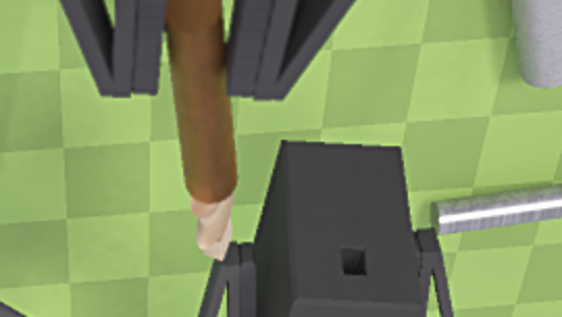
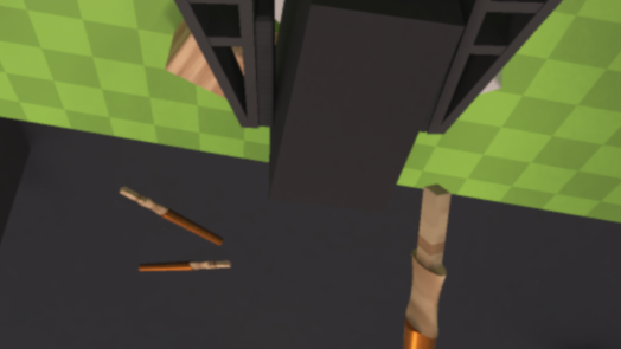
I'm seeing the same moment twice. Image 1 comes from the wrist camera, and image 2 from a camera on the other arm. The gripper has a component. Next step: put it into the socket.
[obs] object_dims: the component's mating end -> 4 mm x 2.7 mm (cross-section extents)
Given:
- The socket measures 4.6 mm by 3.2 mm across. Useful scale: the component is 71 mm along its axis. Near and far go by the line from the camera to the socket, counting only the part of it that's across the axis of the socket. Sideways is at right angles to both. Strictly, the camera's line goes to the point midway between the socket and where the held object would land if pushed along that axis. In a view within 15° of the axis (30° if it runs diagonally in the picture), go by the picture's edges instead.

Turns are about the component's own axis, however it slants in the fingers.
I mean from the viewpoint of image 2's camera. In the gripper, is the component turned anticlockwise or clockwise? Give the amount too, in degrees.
19° anticlockwise

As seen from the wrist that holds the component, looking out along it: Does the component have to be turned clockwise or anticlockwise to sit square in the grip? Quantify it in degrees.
19° anticlockwise

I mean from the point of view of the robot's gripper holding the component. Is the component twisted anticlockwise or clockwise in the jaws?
clockwise
